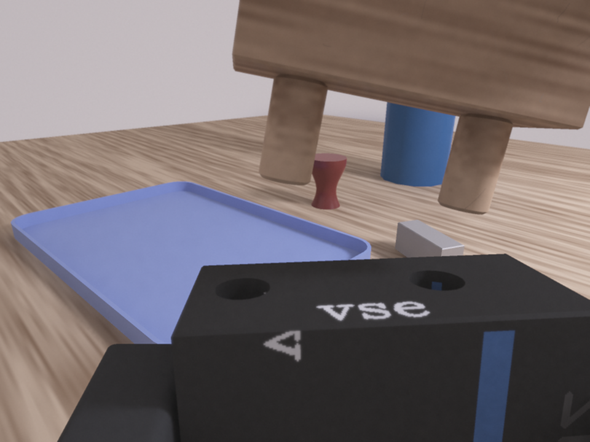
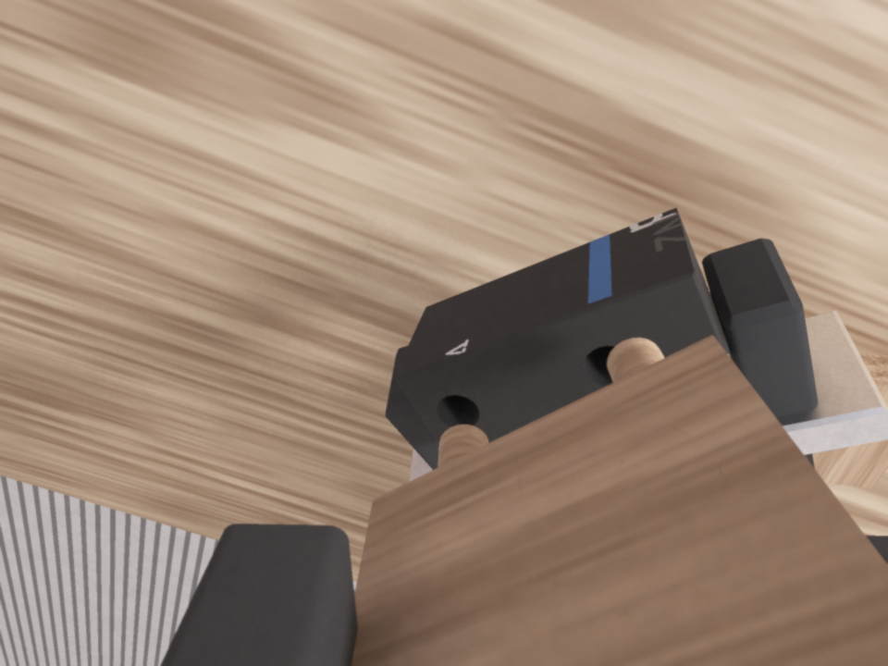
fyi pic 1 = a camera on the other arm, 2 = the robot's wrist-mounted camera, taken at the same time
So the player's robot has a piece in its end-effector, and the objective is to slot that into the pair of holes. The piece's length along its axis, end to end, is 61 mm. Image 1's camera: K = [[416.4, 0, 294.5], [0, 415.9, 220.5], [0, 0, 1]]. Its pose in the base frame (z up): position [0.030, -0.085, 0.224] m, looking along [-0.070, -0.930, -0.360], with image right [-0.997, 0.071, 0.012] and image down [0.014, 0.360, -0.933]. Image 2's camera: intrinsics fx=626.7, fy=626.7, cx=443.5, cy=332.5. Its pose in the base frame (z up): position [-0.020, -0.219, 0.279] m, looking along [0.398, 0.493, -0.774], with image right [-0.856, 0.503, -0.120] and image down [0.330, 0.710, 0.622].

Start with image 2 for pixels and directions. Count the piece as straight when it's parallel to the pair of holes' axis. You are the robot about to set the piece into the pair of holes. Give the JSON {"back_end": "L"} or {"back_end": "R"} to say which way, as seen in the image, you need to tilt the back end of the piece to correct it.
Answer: {"back_end": "L"}
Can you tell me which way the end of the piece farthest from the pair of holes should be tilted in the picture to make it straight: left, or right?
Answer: Left
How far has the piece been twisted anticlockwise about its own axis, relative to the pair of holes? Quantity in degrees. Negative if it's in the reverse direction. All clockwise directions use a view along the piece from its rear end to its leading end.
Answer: 4
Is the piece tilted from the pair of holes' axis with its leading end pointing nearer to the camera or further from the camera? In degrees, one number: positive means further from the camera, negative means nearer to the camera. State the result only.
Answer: 6
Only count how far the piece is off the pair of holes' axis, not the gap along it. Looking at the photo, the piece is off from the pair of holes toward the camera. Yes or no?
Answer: Yes
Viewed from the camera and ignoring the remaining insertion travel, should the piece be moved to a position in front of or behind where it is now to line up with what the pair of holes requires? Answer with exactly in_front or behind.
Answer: behind
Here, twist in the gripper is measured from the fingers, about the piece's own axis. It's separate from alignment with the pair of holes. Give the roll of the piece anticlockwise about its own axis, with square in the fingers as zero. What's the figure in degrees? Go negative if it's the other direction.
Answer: 32
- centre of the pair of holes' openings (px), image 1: [340, 284]
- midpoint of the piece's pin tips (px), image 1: [376, 195]
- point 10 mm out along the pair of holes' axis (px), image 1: [341, 224]
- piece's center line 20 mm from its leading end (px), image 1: [403, 72]
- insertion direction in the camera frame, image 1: [0.02, 0.97, 0.23]
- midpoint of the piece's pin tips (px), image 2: [545, 402]
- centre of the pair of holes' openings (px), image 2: [529, 390]
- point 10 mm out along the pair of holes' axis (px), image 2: [524, 424]
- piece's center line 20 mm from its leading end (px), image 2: [561, 483]
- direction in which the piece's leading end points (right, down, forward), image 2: [0.03, -0.45, 0.89]
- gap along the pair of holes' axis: 13.4 mm
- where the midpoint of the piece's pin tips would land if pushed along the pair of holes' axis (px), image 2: [550, 357]
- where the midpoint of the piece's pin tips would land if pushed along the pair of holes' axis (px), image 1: [374, 270]
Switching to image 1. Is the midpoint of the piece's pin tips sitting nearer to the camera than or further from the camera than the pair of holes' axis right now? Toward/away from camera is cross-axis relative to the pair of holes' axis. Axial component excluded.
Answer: further
